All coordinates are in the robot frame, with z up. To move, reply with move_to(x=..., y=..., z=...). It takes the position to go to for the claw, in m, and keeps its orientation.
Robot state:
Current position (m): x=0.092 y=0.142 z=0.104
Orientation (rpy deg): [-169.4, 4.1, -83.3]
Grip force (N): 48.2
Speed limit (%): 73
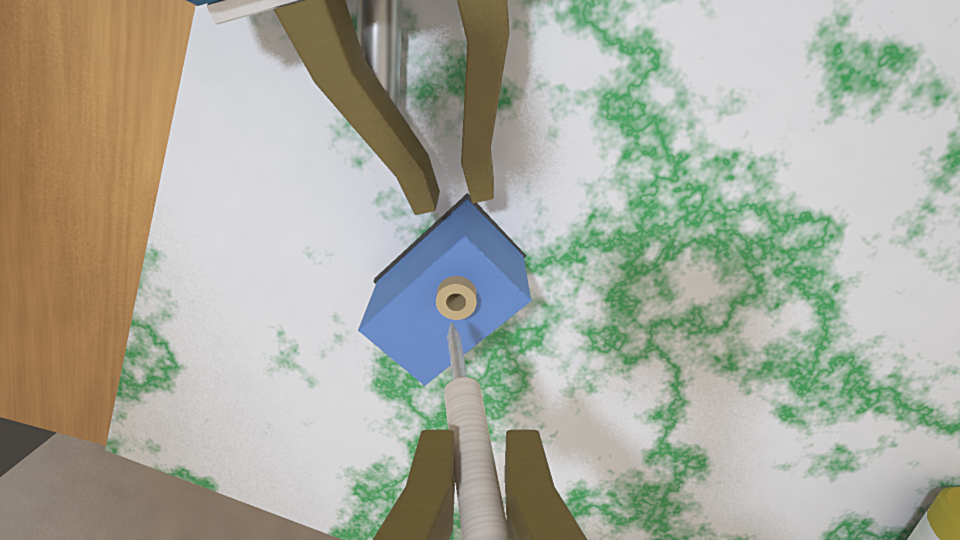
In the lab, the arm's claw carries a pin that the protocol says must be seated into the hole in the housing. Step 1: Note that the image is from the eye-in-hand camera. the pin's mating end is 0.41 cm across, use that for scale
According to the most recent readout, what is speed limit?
73%

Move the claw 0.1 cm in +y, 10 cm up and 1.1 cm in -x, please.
move_to(x=0.081, y=0.143, z=0.204)
